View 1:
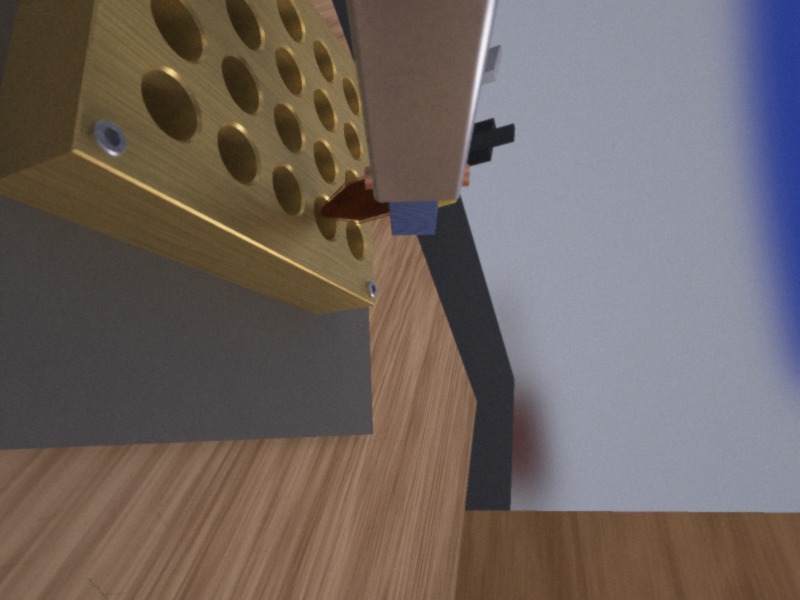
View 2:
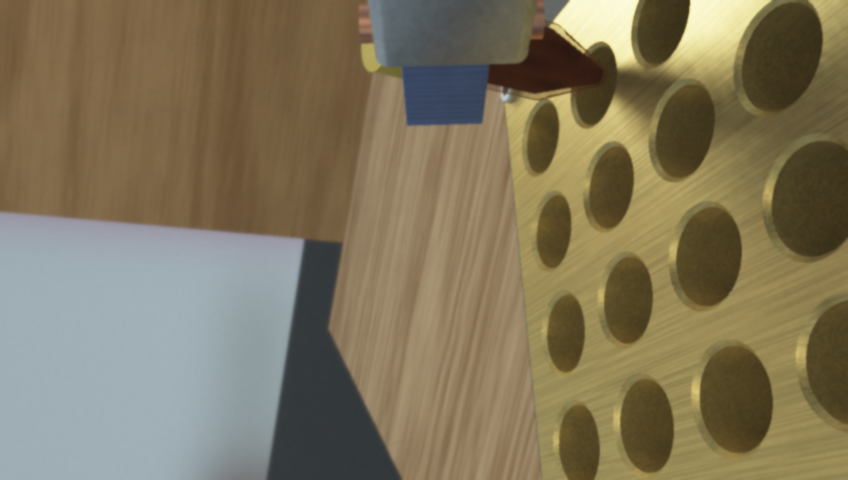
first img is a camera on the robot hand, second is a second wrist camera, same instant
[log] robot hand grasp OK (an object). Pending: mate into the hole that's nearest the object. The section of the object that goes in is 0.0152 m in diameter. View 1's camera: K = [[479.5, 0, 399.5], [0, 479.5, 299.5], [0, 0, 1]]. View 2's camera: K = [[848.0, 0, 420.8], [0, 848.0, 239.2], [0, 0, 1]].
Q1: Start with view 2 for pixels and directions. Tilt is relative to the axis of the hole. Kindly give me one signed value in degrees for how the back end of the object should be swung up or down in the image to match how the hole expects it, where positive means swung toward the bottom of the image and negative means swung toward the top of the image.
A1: +3°

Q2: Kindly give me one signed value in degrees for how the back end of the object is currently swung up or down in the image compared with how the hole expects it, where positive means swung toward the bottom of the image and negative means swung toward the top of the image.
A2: -3°

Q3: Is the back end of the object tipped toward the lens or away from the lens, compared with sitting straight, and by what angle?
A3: Toward the lens, 4°

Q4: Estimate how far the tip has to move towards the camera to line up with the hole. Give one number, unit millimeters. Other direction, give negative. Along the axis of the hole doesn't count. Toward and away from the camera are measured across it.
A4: -3.4

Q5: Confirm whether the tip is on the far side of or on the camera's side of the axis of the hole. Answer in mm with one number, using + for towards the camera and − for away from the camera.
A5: +3.4

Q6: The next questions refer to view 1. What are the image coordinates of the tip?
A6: [322, 212]

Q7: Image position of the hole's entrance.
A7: [327, 217]

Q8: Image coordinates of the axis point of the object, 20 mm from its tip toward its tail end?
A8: [370, 197]

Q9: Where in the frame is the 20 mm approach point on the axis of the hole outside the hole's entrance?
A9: [376, 205]

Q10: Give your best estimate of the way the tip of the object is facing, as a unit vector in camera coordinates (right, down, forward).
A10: [-0.88, 0.17, 0.44]

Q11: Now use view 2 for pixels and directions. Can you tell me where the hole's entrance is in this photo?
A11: [592, 85]

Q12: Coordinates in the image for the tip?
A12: [601, 76]

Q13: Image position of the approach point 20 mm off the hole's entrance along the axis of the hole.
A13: [504, 70]

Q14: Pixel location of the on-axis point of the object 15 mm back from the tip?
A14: [538, 60]

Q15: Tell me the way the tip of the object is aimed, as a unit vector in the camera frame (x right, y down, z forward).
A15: [0.90, 0.12, 0.42]

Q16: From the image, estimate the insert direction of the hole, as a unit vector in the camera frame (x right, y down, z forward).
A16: [0.94, 0.09, 0.34]

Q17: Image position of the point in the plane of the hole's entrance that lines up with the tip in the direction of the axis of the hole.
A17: [603, 76]

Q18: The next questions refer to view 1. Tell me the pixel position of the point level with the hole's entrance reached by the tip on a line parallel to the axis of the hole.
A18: [321, 212]
